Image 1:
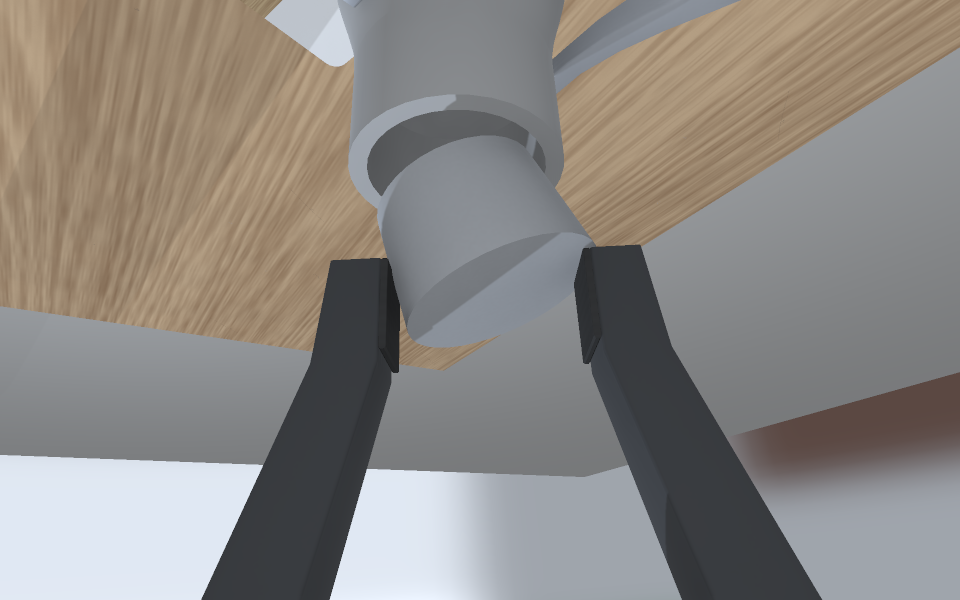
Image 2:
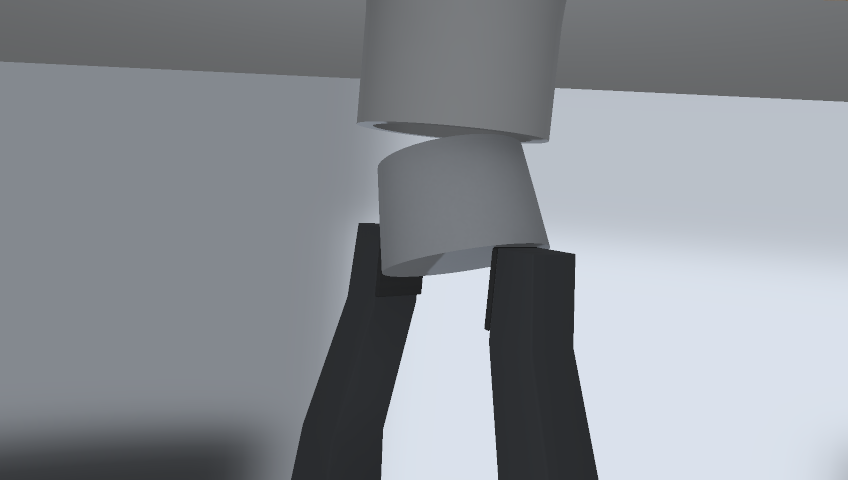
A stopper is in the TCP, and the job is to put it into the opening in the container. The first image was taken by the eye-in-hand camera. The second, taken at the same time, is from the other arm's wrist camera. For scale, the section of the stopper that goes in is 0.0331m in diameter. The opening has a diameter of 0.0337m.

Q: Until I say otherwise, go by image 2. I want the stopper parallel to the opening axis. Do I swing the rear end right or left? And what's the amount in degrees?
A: 14 degrees left
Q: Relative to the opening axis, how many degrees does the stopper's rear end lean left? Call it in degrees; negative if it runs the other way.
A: -14
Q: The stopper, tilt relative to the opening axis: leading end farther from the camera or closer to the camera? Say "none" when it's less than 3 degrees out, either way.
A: farther
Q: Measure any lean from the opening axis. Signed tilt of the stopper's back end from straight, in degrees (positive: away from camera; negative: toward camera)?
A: -15°
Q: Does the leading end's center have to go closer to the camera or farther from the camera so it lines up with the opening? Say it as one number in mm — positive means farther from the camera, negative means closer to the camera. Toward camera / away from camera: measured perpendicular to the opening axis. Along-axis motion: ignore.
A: -0.1
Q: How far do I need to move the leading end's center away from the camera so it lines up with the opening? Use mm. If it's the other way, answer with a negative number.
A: -0.1
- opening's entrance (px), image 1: (457, 172)
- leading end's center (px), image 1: (457, 197)
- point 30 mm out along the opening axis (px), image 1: (461, 318)
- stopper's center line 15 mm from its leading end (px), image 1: (488, 262)
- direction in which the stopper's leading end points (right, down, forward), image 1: [-0.38, -0.84, 0.40]
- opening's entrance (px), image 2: (452, 133)
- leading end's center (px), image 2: (449, 159)
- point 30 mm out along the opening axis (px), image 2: (438, 273)
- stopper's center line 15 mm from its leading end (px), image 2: (460, 227)
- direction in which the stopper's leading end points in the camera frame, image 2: [-0.14, -0.98, 0.15]
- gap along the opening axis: 5.5 mm
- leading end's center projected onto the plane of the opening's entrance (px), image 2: (452, 133)
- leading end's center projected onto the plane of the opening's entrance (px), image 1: (456, 173)
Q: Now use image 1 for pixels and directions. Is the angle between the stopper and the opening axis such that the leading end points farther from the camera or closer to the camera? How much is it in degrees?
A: 1 degree farther
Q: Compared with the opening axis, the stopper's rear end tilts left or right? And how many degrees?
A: 20 degrees right
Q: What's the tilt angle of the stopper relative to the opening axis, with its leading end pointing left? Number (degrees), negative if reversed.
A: 20
